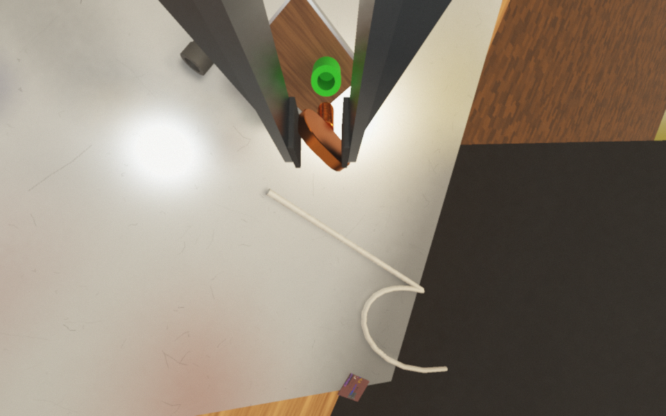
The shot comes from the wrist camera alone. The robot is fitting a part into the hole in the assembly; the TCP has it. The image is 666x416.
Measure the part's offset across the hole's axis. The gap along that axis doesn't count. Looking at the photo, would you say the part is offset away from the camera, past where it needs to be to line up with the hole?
Yes
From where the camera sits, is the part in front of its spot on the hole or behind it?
behind
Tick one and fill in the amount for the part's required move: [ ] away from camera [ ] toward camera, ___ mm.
Toward camera, 7 mm
